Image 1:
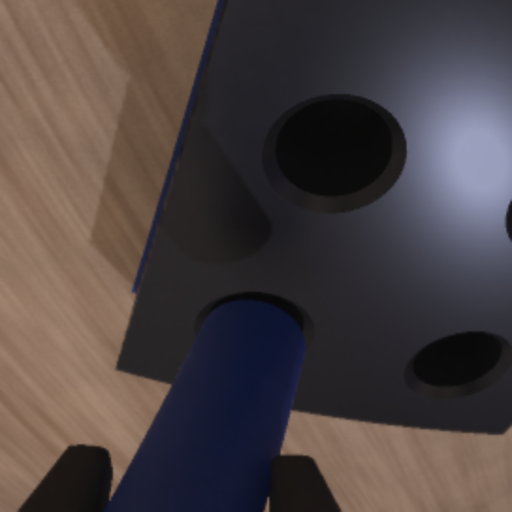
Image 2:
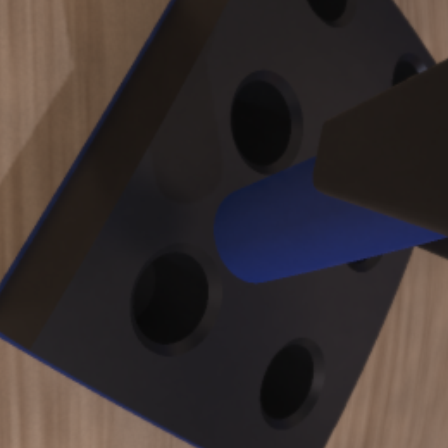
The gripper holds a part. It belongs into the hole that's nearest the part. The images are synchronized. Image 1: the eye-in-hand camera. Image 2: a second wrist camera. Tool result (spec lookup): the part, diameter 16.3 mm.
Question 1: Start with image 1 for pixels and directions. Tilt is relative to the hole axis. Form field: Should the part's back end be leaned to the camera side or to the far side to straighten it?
The back end should be leaned 14° to the far side.

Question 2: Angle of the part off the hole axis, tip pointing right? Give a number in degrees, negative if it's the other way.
8

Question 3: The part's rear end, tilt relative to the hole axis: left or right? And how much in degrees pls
Left, 8 degrees

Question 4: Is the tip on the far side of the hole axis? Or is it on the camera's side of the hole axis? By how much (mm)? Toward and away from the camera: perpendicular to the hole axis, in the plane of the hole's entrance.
Camera's side, 13.9 mm
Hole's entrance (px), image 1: (254, 332)
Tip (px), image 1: (252, 343)
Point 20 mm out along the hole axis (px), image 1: (246, 420)
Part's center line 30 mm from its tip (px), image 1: (201, 476)
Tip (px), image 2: (252, 235)
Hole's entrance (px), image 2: (178, 300)
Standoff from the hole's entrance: 14.7 mm
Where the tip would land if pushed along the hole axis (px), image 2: (199, 229)
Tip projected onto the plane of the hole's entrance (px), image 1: (257, 279)

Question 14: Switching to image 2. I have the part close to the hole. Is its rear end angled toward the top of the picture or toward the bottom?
Top

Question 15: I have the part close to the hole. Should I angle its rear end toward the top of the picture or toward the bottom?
Bottom
